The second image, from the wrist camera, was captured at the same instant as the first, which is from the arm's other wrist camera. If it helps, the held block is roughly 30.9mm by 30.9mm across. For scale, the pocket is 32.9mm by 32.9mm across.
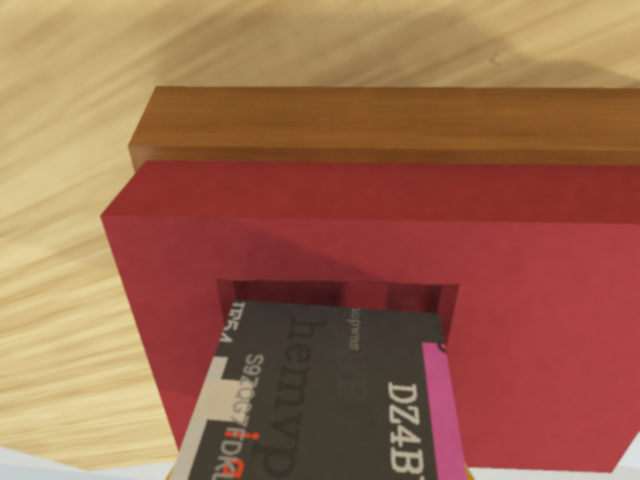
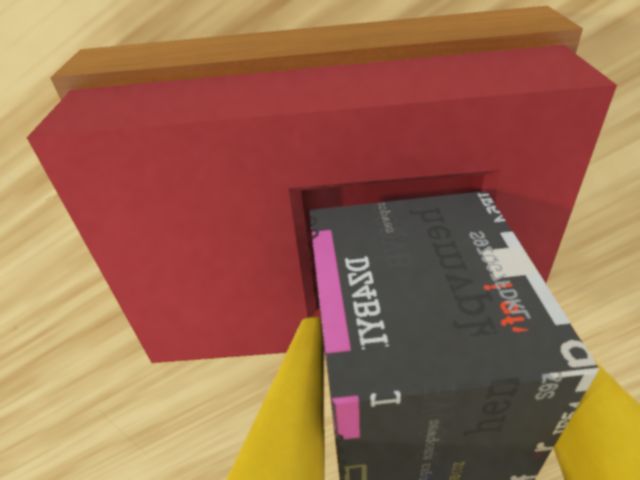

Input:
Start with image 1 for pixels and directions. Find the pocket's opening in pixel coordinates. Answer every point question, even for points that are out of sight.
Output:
(335, 362)

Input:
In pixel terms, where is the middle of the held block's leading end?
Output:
(333, 371)

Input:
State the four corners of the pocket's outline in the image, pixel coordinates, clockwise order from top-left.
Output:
(230, 288), (444, 293), (419, 421), (250, 416)

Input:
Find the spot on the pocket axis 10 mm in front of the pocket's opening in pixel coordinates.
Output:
(334, 413)

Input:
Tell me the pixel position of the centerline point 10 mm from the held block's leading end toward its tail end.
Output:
(329, 424)

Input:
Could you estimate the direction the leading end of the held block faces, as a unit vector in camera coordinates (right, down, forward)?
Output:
[0.09, -0.57, 0.82]

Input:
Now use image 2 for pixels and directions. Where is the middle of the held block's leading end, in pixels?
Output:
(394, 263)

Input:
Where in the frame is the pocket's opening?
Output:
(391, 256)

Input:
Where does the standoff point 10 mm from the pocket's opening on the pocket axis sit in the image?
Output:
(400, 293)

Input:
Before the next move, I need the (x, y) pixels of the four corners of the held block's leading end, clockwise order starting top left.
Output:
(312, 210), (482, 192), (460, 305), (323, 320)

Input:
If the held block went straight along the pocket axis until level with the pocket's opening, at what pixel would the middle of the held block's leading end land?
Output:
(393, 256)

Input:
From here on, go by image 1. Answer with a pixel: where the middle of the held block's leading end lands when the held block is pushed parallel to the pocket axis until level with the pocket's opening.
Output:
(333, 362)

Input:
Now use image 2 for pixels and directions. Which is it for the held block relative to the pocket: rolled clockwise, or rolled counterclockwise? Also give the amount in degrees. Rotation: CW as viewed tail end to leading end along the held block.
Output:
1° clockwise

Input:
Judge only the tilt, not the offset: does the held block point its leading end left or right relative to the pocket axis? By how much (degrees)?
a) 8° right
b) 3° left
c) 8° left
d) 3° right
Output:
b
